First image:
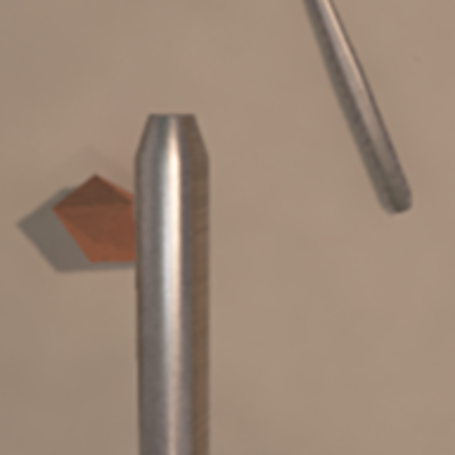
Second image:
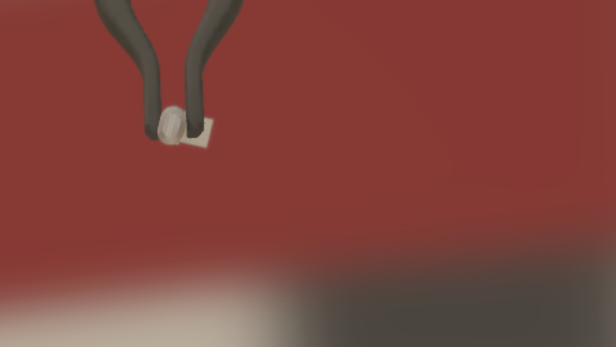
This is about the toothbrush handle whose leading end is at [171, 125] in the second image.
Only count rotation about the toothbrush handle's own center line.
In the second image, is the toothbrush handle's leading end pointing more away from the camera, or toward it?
toward
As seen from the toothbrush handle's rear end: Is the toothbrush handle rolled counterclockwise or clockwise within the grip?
counterclockwise
